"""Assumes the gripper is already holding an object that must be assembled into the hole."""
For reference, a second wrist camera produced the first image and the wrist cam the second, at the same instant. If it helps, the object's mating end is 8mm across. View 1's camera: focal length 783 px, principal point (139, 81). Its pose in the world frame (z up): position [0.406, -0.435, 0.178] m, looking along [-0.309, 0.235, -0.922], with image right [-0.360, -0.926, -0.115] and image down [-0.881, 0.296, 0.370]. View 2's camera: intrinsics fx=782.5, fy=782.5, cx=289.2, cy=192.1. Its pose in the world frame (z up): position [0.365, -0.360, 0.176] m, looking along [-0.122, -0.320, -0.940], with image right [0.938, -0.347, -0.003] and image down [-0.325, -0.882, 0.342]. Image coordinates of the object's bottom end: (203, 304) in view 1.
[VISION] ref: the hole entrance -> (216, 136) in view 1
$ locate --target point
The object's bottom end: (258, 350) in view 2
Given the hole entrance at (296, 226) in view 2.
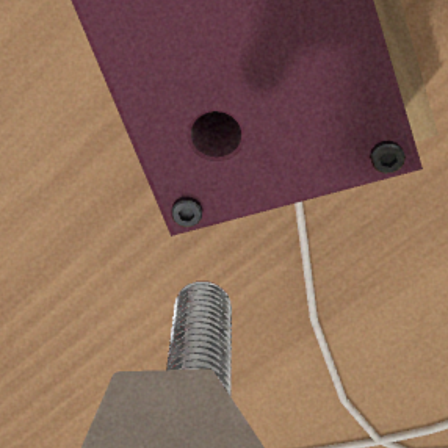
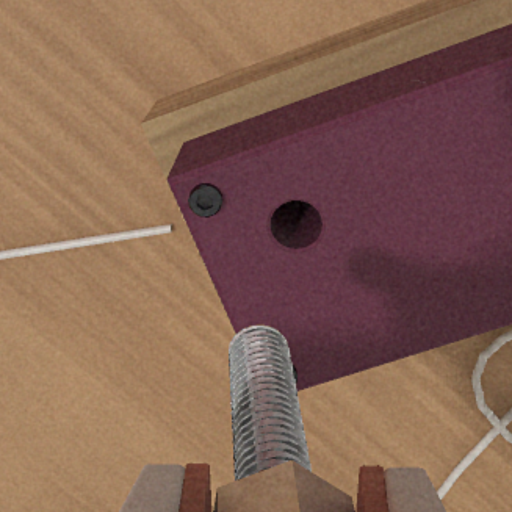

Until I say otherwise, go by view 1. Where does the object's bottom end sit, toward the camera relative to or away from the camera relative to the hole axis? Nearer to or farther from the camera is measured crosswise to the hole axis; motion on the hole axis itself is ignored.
away

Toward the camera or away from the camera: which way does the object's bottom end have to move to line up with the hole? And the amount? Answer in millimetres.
5.0 mm toward

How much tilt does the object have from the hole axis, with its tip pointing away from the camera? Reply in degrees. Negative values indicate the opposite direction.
+6

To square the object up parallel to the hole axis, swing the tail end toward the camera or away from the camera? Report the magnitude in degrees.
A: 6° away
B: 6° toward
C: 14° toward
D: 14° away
A
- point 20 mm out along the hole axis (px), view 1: (212, 189)
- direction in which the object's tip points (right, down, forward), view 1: [0.12, -0.27, 0.96]
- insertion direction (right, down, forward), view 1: [0.12, -0.37, 0.92]
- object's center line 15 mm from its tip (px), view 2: (267, 422)
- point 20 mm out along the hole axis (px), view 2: (296, 275)
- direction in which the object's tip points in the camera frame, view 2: [-0.10, -0.34, 0.93]
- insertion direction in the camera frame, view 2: [0.00, -0.34, 0.94]
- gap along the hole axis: 43.2 mm
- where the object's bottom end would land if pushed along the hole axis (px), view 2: (268, 223)
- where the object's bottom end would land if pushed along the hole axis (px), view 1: (212, 159)
